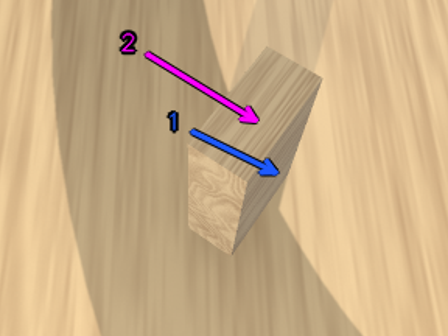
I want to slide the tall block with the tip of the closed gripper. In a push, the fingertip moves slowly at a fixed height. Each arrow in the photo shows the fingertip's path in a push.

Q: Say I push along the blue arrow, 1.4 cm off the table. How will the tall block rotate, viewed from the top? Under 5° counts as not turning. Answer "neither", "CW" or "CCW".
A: CW
